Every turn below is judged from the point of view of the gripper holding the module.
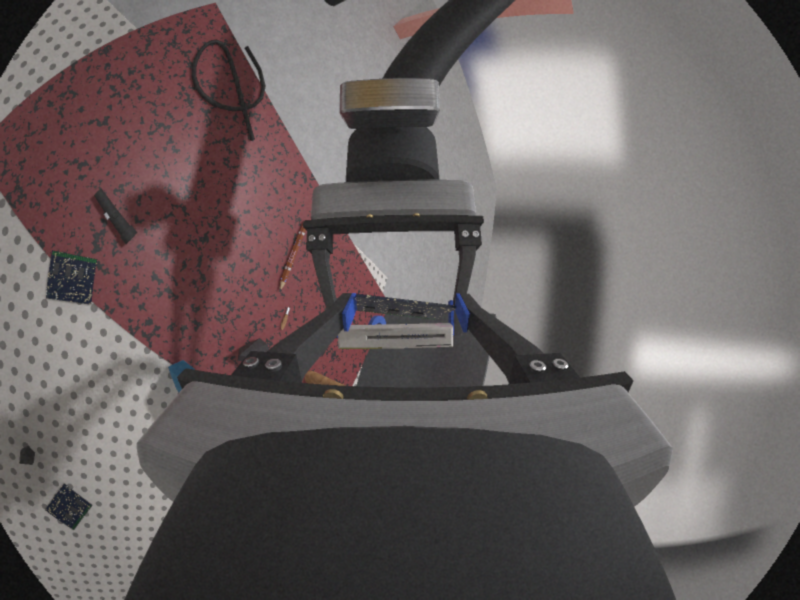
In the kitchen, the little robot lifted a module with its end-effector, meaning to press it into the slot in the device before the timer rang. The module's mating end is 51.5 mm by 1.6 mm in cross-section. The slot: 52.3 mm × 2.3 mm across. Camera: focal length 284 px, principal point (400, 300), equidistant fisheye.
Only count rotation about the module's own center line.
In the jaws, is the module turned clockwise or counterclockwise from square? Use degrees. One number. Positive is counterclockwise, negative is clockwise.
-5

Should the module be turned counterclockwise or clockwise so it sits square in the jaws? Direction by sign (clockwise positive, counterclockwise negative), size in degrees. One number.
-5
